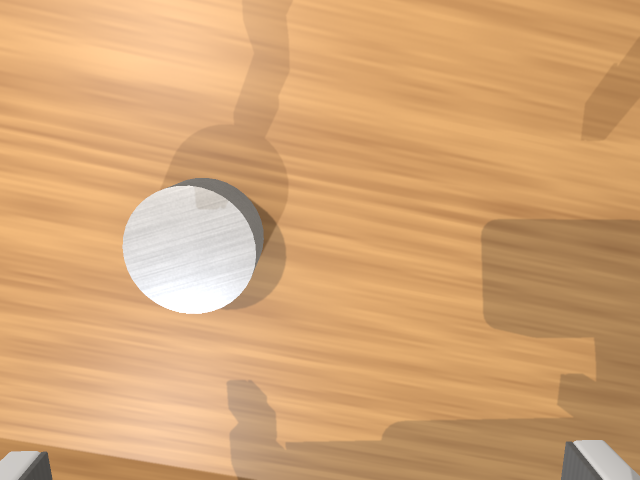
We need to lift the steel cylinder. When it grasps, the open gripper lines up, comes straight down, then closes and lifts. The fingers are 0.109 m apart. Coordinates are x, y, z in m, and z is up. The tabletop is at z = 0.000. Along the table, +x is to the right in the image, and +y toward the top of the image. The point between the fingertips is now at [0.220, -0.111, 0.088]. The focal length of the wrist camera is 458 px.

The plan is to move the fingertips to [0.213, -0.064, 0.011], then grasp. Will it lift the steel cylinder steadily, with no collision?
No.
